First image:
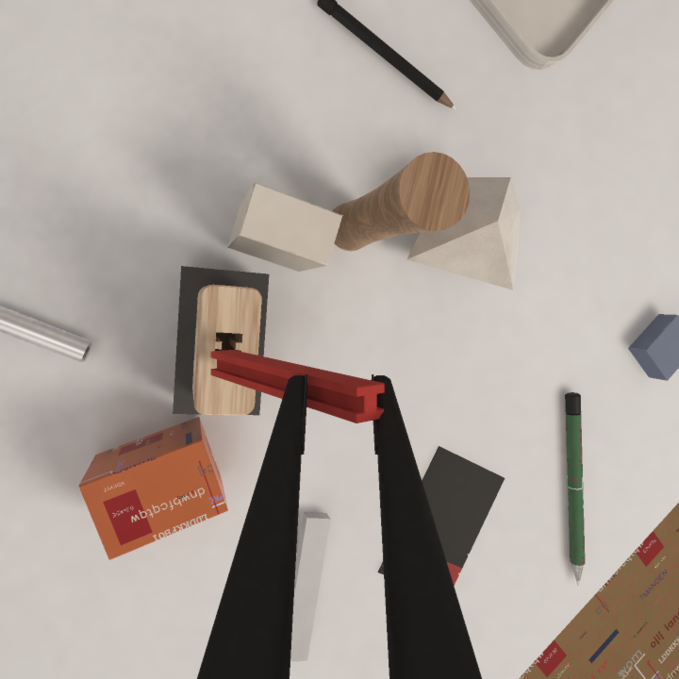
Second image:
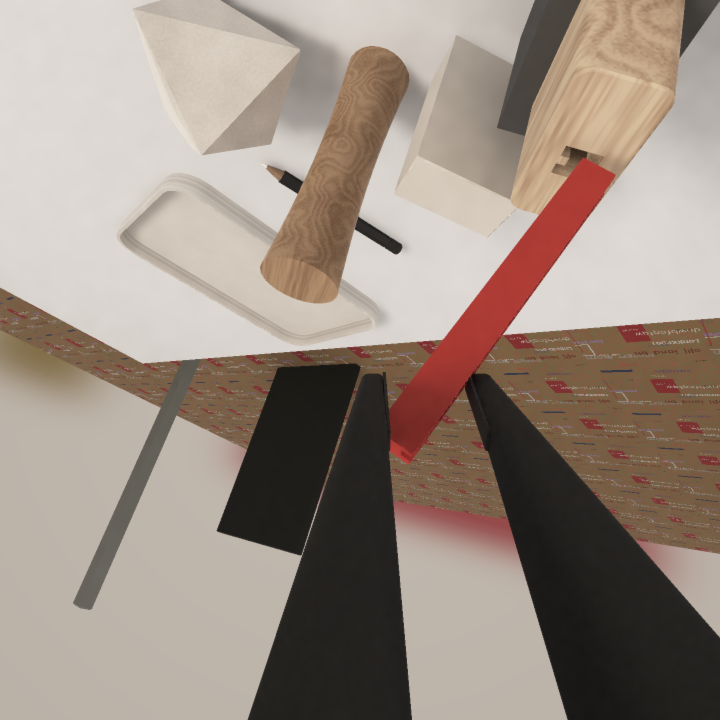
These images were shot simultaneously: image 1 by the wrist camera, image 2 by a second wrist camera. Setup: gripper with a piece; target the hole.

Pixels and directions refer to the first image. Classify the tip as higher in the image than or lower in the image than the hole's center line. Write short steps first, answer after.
Tip at [221, 362], hole at [228, 345]
Gap along the axis ≈ 8.4 mm
Pushed straight in, it lands at [220, 359]
Its miss has a component of 13.5 px down in the image
Scale that way ≈ 2.55 px/mm
Offset = 13.5 / 2.55 = 5.3 mm
Answer: Lower
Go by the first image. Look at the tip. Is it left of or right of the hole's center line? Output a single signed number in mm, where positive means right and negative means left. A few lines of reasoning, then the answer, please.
Tip at [221, 362], hole at [228, 345]
Gap along the axis ≈ 8.4 mm
Pushed straight in, it lands at [220, 359]
Its miss has a component of 8.7 px left
Scale that way ≈ 2.62 px/mm
Offset = 8.7 / 2.62 = 3.3 mm
Answer: -3.3
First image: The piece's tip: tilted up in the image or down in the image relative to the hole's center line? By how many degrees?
1 degree up
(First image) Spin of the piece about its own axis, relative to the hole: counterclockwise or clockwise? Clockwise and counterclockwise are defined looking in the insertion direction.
Counterclockwise
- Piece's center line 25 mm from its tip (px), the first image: [253, 370]
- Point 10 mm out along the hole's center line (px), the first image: [230, 348]
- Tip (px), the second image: [592, 178]
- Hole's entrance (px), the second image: [576, 164]
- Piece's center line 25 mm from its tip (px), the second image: [543, 244]
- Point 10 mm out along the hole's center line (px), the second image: [571, 194]
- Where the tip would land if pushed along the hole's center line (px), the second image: [597, 153]
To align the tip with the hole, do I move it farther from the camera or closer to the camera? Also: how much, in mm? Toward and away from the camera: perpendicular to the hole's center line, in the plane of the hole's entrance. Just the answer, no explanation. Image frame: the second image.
4.4 mm farther
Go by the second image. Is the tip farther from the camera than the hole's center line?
No
